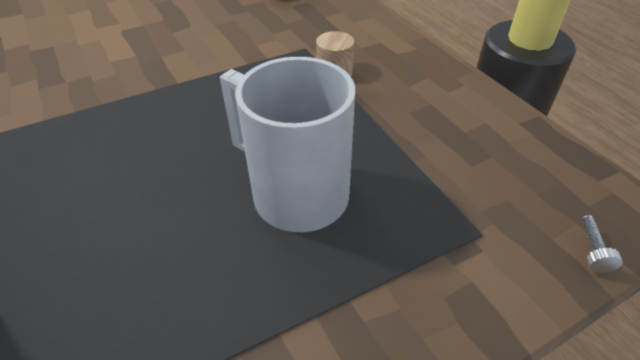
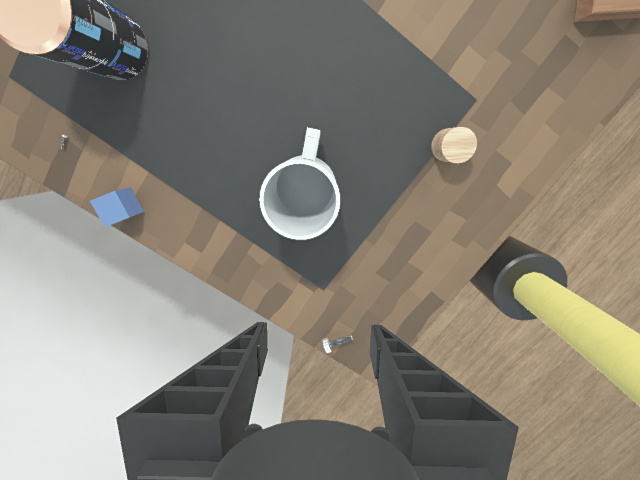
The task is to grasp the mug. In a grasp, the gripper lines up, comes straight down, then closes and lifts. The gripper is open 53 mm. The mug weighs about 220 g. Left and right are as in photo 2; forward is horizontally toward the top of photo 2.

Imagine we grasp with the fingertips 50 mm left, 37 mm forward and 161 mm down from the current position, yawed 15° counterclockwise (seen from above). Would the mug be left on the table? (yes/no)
no
